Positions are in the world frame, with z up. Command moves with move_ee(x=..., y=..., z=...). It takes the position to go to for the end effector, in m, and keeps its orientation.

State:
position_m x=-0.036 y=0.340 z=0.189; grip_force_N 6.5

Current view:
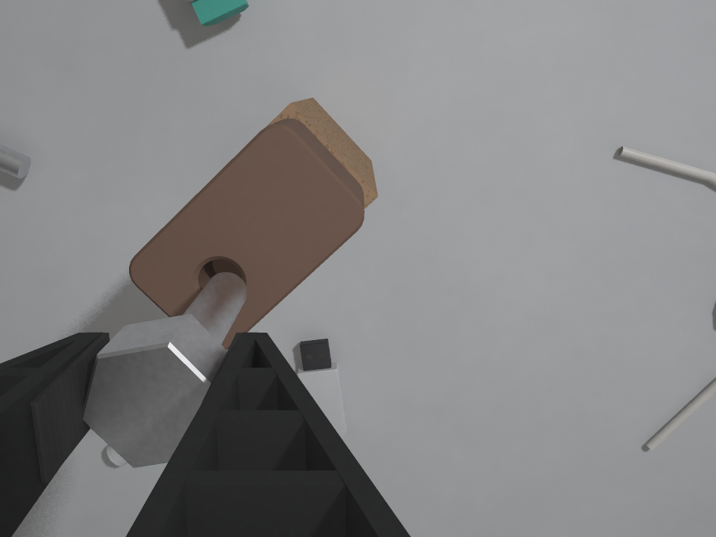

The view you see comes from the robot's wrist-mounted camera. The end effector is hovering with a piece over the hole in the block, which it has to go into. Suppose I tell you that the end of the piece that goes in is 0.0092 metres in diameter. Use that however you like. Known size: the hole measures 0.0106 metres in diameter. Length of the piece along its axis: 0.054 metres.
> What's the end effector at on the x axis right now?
-0.036 m
